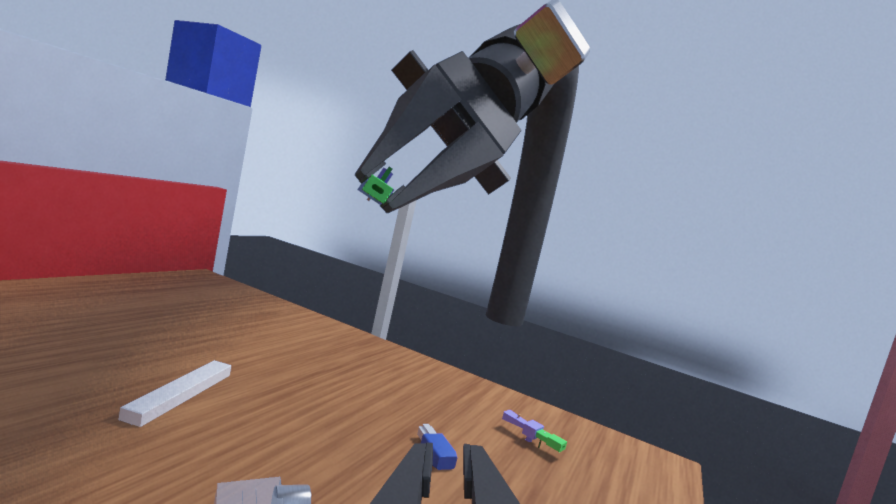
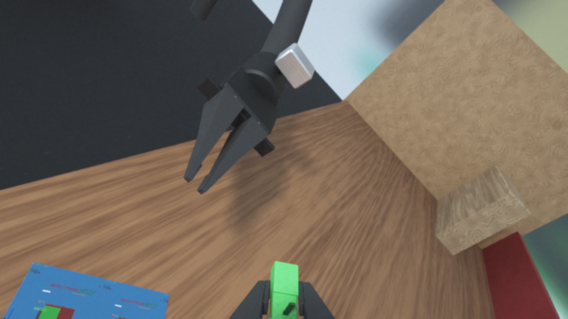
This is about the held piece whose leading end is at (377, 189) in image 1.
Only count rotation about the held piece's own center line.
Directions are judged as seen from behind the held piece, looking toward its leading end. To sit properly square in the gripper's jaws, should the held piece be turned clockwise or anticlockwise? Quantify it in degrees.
16° anticlockwise
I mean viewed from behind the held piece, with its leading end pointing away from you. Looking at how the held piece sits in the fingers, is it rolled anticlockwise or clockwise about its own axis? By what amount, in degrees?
16° clockwise
